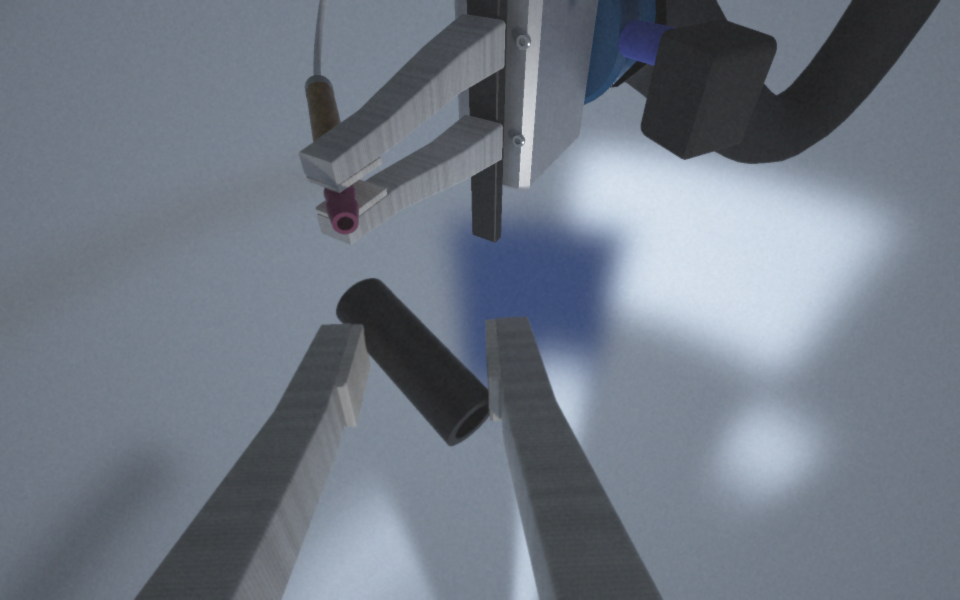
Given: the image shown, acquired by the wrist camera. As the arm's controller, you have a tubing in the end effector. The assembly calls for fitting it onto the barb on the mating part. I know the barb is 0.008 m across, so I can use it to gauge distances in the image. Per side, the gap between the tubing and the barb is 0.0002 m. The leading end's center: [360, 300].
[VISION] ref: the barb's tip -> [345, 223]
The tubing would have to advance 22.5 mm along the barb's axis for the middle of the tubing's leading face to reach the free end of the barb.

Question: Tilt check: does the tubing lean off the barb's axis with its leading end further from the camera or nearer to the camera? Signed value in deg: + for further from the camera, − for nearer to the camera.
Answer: -8
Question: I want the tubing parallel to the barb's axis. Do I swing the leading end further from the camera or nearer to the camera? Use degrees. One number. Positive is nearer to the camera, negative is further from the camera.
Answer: -8
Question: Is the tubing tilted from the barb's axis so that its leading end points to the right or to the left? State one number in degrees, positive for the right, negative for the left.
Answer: -25
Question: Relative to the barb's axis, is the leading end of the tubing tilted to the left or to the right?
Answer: Left
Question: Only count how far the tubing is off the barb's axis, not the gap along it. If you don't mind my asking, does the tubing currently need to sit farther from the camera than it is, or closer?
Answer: closer
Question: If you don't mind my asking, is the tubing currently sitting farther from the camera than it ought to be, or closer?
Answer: farther
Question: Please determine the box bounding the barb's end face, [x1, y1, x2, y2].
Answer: [332, 212, 358, 234]
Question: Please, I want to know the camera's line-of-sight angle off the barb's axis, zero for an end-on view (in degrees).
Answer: 34
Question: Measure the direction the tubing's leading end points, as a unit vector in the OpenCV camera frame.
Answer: [-0.67, -0.61, 0.43]
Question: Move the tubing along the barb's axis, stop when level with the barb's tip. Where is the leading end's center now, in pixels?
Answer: [348, 238]
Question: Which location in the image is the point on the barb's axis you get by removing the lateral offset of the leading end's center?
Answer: [357, 284]
